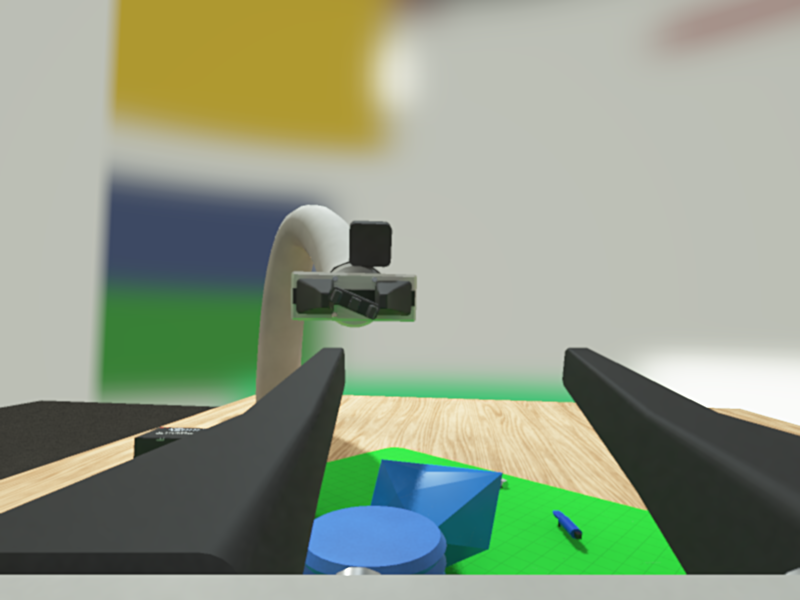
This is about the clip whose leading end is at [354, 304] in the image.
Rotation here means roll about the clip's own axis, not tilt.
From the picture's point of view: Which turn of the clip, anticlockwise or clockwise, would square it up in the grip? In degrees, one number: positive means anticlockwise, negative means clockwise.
23
